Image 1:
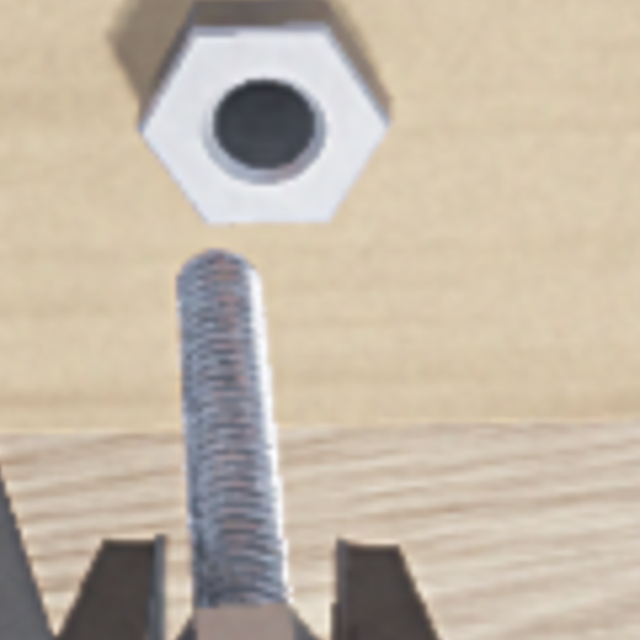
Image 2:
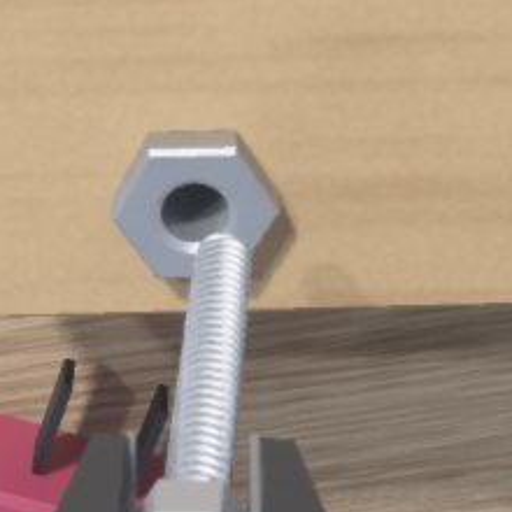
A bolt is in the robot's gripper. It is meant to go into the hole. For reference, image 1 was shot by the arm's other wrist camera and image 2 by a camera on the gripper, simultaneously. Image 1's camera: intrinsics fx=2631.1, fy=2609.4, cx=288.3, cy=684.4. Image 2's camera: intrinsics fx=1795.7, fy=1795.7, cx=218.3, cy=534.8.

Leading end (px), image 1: (217, 281)
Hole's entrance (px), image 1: (263, 130)
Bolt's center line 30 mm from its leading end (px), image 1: (241, 606)
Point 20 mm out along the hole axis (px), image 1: (260, 310)
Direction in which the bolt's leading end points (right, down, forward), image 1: [-0.06, -0.66, 0.75]
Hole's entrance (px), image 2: (195, 217)
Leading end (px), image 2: (223, 256)
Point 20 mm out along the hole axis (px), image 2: (192, 344)
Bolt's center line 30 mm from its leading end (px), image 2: (198, 480)
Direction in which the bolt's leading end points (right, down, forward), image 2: [0.06, -0.66, 0.75]
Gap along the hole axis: 11.8 mm
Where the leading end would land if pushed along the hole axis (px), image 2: (223, 185)
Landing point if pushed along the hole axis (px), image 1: (221, 178)
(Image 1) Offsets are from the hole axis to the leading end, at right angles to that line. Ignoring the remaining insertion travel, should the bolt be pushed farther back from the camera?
No.
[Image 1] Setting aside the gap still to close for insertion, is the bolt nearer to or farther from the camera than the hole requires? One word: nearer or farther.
farther
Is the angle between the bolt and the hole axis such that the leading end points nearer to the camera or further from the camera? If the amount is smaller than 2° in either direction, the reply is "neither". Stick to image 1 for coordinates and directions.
neither
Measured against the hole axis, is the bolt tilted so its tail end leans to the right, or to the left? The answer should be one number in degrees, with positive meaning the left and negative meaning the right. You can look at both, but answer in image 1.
-4
